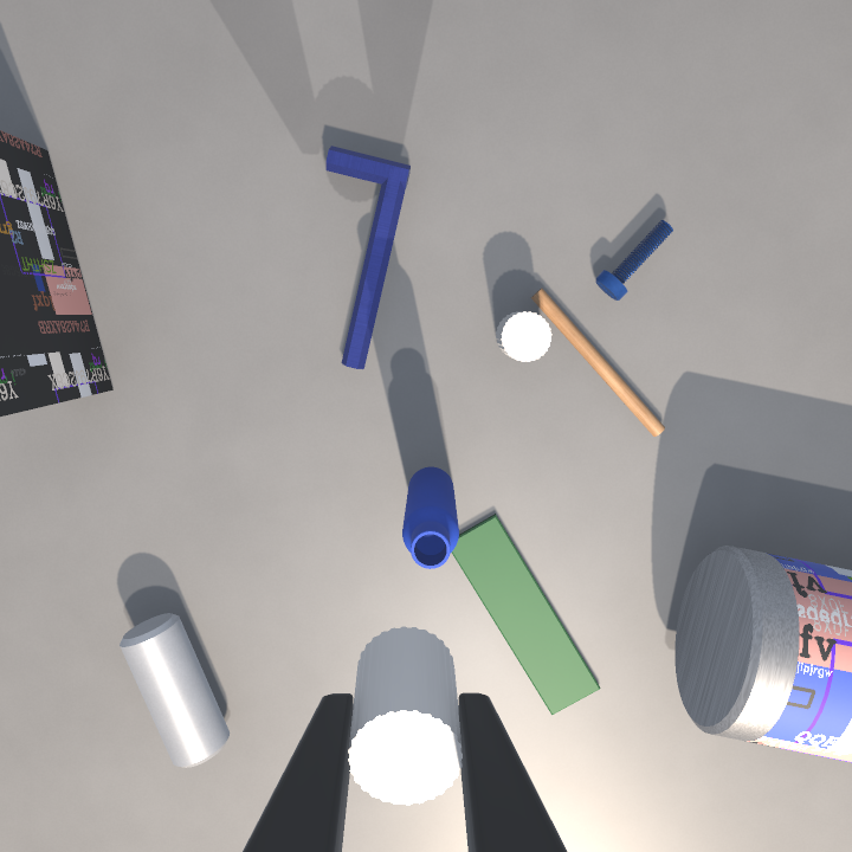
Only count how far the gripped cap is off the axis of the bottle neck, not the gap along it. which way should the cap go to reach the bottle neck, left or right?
right
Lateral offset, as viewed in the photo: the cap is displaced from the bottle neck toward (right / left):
Left
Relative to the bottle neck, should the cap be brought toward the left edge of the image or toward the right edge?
It should be brought toward the right edge.
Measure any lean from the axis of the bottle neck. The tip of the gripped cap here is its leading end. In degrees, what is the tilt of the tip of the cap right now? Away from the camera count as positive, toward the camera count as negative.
-8°
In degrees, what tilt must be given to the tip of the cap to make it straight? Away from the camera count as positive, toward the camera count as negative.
+8°
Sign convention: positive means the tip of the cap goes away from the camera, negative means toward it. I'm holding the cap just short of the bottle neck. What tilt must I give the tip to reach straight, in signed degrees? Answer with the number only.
8
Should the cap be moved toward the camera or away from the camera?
away from the camera
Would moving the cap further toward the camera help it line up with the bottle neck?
No
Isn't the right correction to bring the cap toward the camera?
No
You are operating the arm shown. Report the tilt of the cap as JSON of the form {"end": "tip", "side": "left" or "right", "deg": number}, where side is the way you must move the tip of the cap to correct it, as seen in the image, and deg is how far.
{"end": "tip", "side": "right", "deg": 2}
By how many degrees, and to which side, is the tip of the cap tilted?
2° to the left
